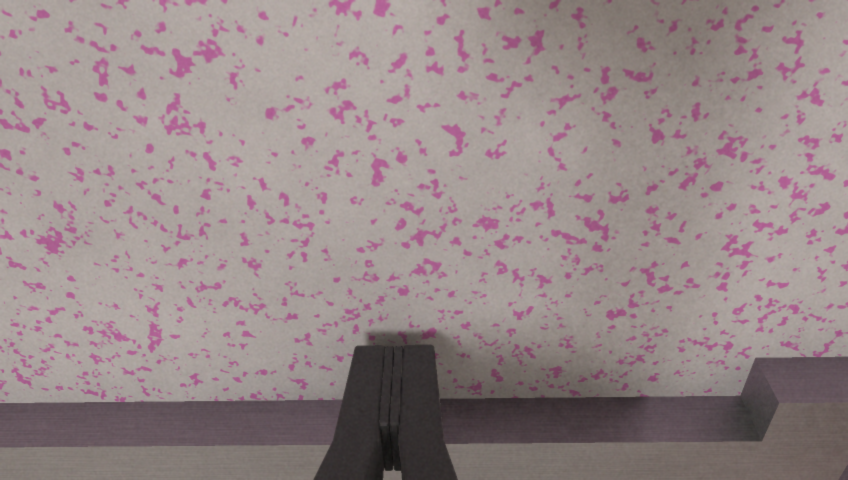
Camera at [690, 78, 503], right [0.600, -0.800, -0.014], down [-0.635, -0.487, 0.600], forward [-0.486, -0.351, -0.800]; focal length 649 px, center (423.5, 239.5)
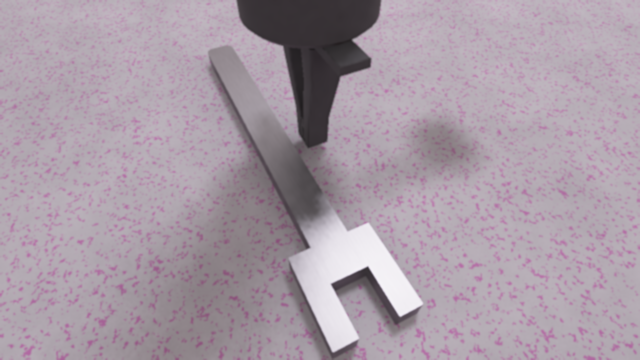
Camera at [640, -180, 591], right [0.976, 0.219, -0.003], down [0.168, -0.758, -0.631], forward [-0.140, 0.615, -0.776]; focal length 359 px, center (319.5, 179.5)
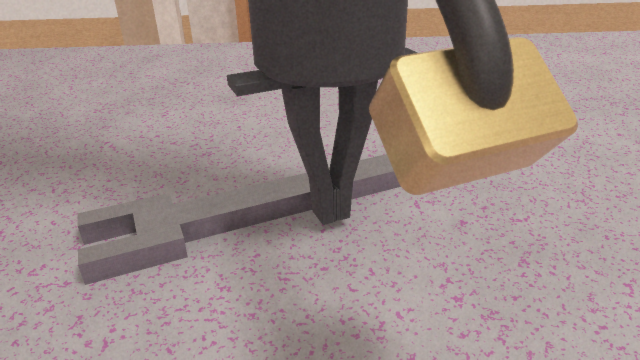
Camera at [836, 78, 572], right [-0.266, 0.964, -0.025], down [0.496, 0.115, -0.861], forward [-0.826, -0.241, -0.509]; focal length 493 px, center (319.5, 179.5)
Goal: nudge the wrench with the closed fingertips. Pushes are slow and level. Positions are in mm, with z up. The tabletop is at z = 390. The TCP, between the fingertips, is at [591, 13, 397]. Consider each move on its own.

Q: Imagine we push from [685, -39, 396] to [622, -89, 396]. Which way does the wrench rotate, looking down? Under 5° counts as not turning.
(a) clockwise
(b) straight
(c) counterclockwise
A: a

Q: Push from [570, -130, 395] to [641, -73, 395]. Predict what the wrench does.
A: It slides, and turns counterclockwise by about 15° (seen from above).

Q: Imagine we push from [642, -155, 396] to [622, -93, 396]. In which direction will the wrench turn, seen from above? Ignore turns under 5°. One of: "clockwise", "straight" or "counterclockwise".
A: straight
